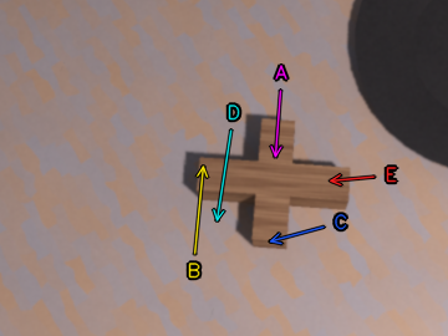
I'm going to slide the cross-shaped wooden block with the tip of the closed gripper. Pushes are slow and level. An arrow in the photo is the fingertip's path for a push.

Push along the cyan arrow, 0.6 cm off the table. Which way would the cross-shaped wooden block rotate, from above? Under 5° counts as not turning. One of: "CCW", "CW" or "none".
CCW
